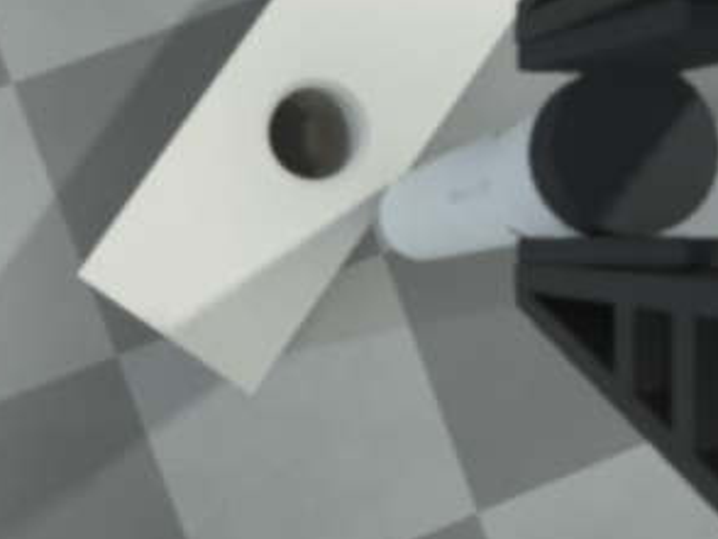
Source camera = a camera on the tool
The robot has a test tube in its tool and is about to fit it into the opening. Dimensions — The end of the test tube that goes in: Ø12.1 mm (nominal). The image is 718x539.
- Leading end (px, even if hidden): (422, 215)
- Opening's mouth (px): (315, 132)
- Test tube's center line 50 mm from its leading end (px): (568, 168)
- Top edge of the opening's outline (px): (315, 85)
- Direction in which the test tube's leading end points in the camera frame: [-0.14, 0.06, 0.99]
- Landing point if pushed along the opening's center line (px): (418, 215)
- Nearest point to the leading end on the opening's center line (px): (317, 131)
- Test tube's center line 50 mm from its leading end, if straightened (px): (561, 213)

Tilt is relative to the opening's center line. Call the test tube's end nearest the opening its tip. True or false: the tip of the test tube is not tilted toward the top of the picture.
True

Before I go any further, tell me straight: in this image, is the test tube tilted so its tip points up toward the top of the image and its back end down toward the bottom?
No

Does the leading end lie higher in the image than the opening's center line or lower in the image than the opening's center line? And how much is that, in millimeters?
Lower, 11.0 mm

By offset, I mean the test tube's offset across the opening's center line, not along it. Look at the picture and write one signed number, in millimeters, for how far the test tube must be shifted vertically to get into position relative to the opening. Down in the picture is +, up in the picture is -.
-11.0 mm

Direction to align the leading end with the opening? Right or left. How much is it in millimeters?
Left, 14.1 mm

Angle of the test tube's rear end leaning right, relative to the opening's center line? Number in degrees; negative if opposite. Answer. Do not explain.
1
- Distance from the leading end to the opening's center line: 17.9 mm
